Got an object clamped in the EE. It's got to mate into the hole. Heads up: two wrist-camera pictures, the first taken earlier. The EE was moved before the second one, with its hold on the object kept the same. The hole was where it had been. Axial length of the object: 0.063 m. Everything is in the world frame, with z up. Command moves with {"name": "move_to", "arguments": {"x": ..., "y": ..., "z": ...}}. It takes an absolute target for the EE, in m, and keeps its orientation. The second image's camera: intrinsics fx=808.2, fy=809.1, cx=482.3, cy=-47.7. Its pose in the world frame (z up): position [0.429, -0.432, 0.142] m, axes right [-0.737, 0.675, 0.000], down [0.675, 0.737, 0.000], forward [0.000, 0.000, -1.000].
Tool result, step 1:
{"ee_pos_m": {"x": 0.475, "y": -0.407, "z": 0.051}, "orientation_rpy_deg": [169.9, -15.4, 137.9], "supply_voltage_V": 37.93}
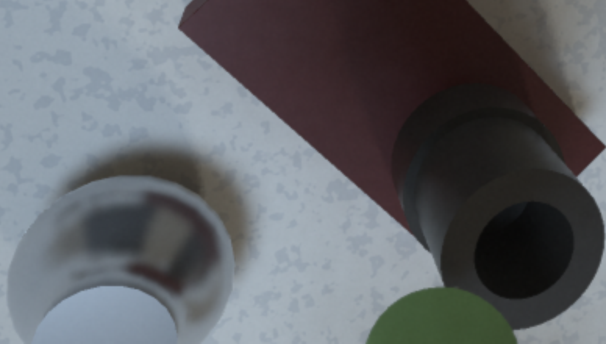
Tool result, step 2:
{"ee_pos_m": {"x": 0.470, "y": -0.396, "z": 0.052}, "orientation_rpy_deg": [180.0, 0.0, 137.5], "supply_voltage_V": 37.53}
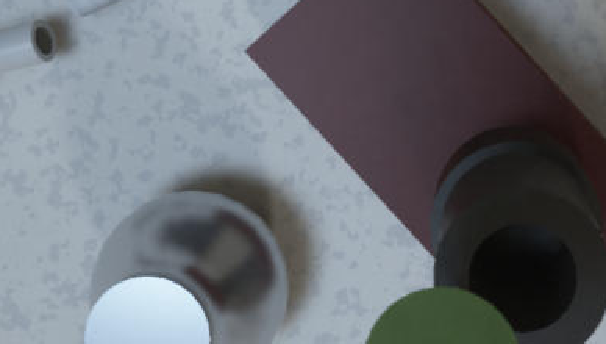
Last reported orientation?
[180.0, 0.0, 137.5]
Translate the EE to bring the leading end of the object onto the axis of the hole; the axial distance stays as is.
{"name": "move_to", "arguments": {"x": 0.461, "y": -0.390, "z": 0.052}}
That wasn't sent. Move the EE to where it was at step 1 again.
{"name": "move_to", "arguments": {"x": 0.475, "y": -0.407, "z": 0.051}}
